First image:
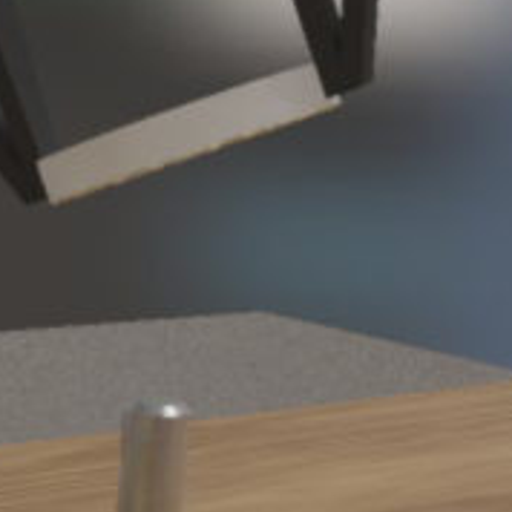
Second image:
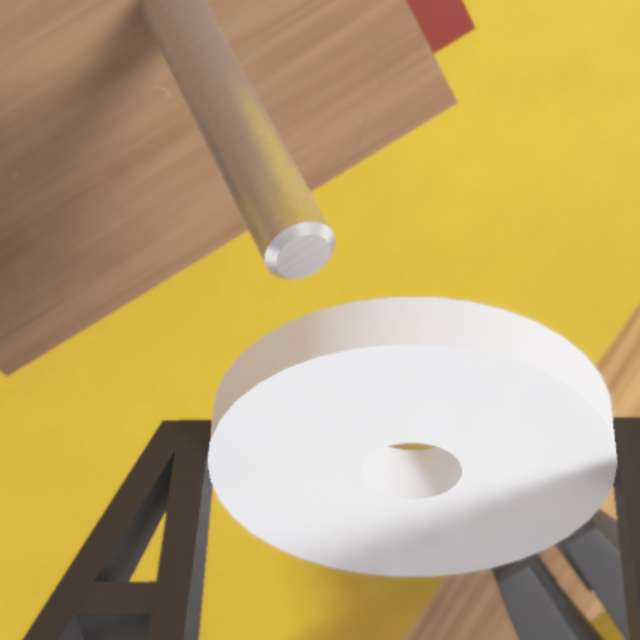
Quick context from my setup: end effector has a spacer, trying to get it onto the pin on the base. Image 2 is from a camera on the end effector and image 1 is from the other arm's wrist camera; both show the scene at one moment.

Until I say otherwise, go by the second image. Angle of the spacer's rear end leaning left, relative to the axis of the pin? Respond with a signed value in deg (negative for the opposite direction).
23
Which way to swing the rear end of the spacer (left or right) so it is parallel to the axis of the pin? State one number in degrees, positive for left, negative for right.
-23
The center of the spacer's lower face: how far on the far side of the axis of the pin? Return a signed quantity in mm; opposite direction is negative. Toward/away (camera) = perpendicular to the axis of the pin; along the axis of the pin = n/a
-4.4
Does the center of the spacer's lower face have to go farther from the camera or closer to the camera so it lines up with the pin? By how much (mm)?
4.4 mm farther
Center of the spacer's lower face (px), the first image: [194, 155]
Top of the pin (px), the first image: [157, 401]
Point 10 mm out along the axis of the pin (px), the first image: [163, 315]
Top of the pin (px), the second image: [303, 256]
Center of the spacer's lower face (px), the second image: [411, 422]
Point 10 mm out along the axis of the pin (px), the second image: [337, 322]
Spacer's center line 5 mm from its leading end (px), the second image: [411, 471]
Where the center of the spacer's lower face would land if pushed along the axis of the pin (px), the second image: [304, 221]
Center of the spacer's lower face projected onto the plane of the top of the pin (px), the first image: [175, 394]
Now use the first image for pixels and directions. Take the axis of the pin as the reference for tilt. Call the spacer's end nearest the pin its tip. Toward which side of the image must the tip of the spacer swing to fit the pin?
Left
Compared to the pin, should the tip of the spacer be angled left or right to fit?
Left.
